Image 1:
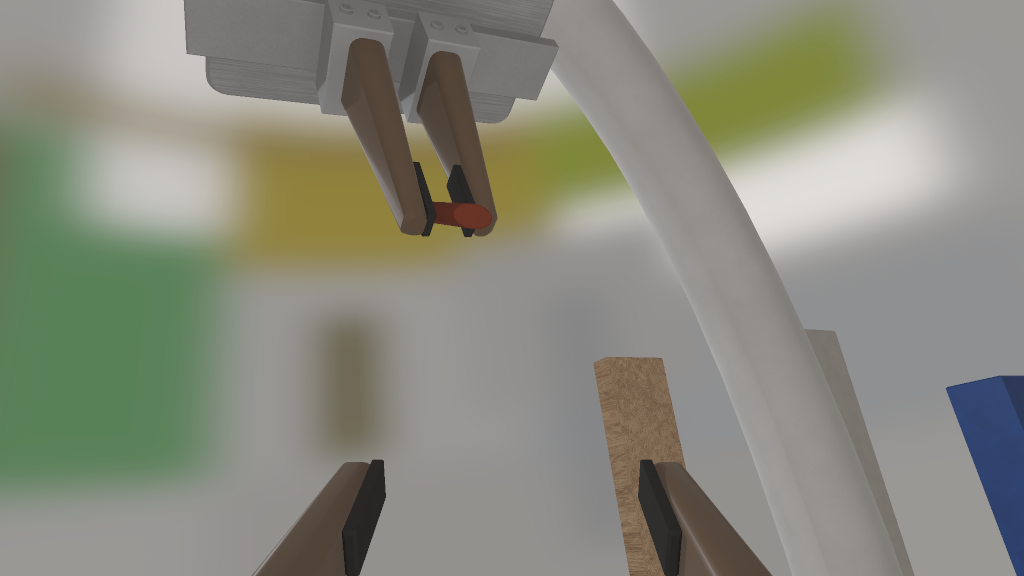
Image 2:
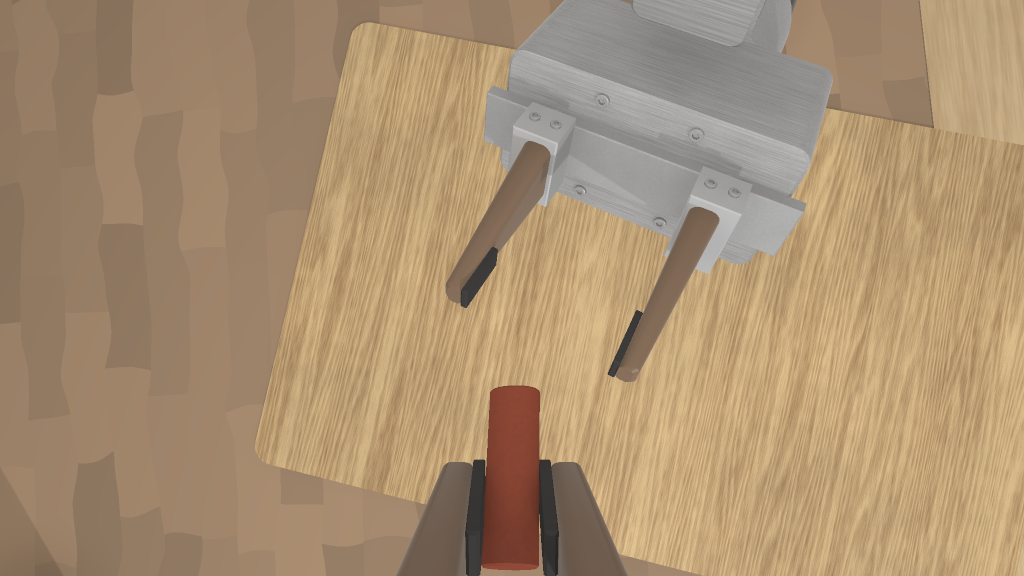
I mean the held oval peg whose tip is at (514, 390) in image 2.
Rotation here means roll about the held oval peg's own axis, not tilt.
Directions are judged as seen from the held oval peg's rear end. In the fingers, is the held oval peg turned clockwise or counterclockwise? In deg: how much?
counterclockwise, 9°
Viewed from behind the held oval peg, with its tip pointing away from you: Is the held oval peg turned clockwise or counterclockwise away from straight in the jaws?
counterclockwise
